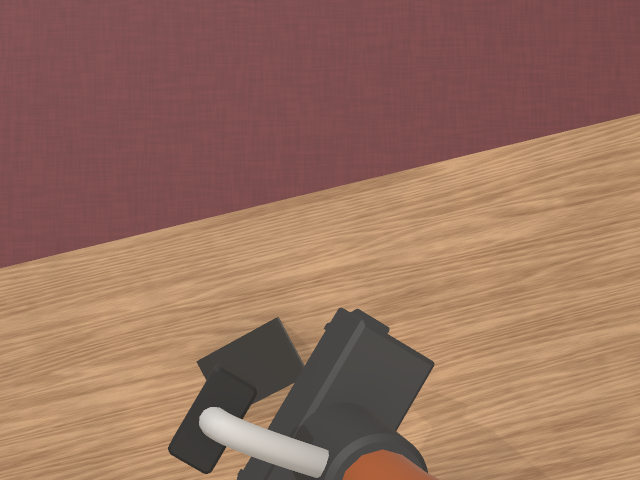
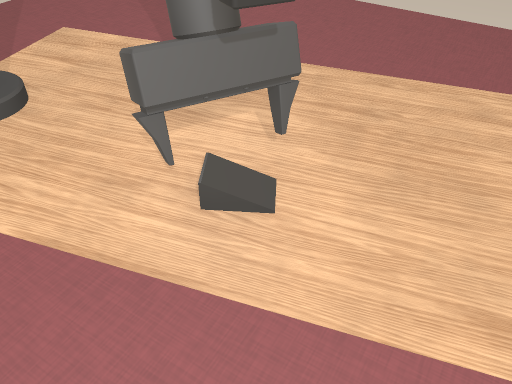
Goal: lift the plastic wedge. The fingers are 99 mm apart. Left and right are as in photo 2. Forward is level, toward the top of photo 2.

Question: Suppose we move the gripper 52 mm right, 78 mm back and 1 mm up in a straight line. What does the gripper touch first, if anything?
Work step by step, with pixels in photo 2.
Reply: Path of the gripper's tip: (228, 147) to (295, 209)
Height above the table: 26 mm to 27 mm
Nothing is in the way.
Answer: Nothing
